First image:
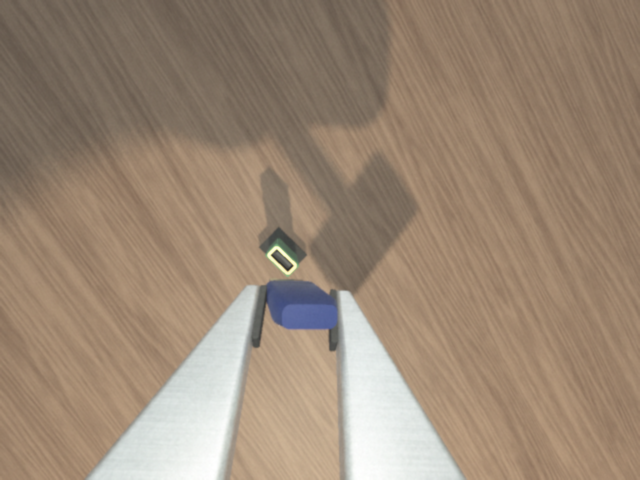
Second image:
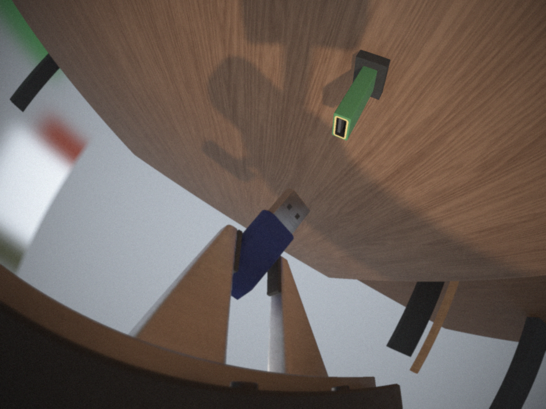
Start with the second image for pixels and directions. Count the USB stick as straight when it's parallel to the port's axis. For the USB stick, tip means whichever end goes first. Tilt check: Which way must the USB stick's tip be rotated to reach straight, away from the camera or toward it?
The tip must be rotated 2° toward the camera.

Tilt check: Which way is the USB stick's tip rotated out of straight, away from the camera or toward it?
The tip is rotated 2° away from the camera.

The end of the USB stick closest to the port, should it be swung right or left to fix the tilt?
It should be swung left.

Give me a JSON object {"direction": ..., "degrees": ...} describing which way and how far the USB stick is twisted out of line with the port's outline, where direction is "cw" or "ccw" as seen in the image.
{"direction": "ccw", "degrees": 41}

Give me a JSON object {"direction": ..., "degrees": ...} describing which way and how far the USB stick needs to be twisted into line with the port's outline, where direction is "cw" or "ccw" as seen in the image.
{"direction": "cw", "degrees": 41}

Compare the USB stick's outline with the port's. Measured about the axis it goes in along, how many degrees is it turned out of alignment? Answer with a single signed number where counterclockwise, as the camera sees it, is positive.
+41 degrees

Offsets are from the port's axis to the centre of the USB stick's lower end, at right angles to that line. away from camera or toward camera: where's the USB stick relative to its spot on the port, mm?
toward camera, 3.5 mm
